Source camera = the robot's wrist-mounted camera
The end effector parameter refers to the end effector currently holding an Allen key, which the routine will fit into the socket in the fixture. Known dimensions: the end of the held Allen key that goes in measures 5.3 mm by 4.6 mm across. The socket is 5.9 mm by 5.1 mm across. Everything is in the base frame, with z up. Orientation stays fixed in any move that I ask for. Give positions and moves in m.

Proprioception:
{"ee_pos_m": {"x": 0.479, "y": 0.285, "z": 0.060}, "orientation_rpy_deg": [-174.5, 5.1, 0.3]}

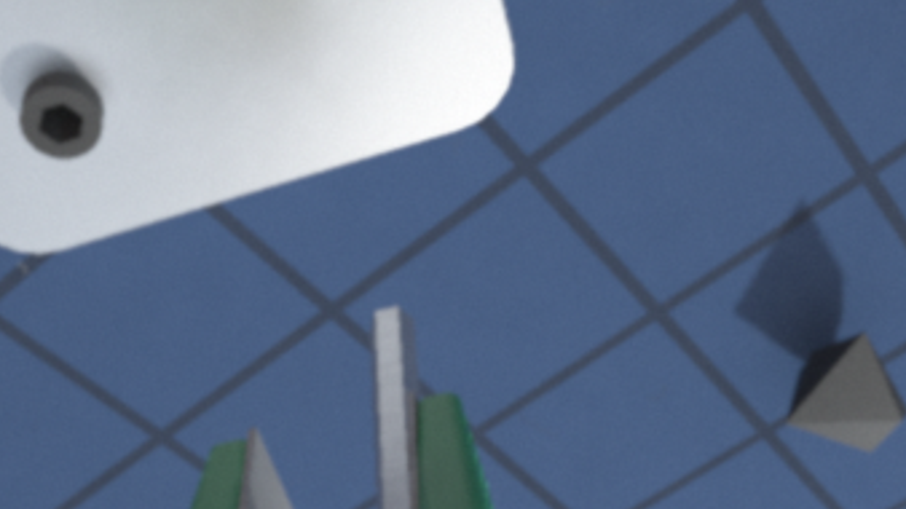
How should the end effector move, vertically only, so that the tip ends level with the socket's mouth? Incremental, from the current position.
{"x": 0.000, "y": 0.000, "z": -0.027}
